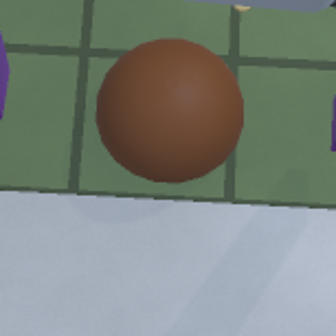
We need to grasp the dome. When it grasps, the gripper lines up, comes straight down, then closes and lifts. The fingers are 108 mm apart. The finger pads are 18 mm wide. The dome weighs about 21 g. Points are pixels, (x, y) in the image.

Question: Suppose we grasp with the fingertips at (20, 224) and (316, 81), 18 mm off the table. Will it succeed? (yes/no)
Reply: no
